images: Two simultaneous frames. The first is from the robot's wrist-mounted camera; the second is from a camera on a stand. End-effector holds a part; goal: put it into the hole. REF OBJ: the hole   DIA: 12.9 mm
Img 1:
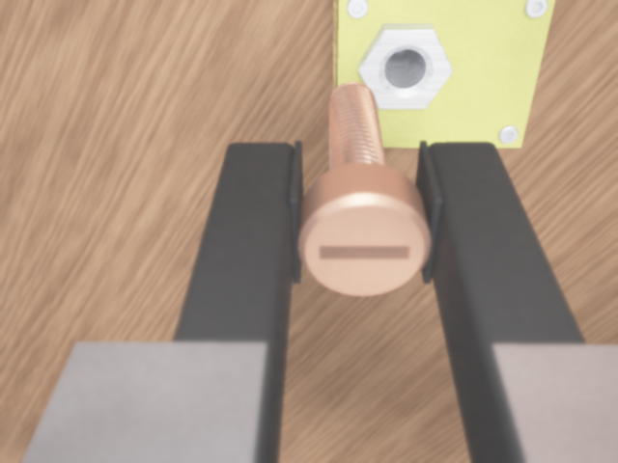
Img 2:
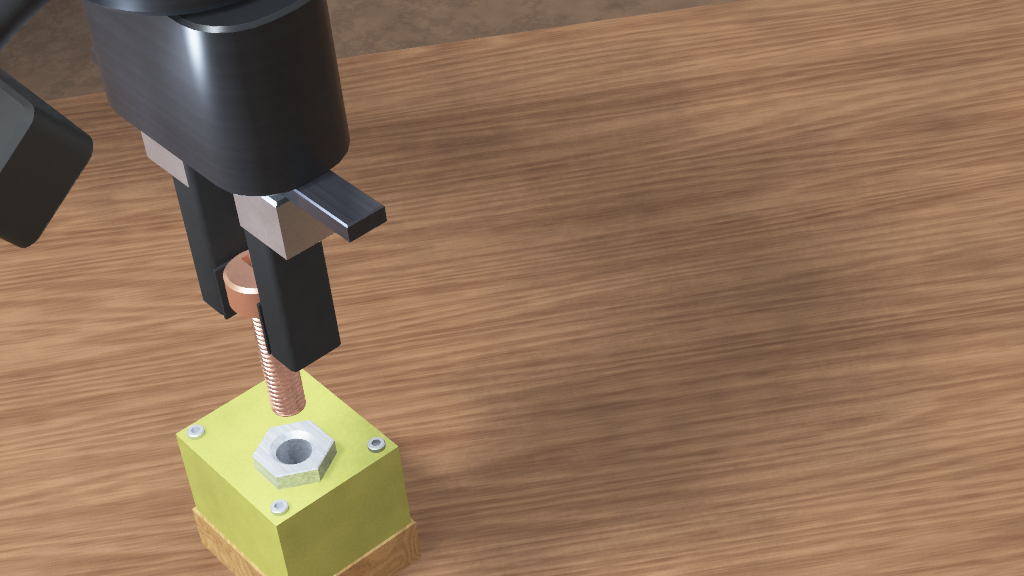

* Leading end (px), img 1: (352, 102)
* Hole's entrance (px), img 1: (405, 71)
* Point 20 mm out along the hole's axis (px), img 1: (413, 99)
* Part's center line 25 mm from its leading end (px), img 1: (356, 152)
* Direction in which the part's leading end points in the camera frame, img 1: [0.02, -0.61, 0.79]
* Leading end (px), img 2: (288, 405)
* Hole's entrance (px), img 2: (293, 447)
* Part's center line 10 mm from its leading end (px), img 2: (284, 383)
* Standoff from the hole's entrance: 37.4 mm
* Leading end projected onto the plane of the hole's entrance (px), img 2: (306, 483)
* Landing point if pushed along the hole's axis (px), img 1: (348, 49)
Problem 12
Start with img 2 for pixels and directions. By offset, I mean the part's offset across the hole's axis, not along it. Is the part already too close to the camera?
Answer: Yes
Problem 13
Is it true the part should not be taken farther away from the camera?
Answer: No
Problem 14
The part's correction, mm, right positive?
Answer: -1.6 mm
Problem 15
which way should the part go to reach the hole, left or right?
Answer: left
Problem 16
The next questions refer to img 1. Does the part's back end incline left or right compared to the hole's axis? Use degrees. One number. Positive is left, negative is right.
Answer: 0
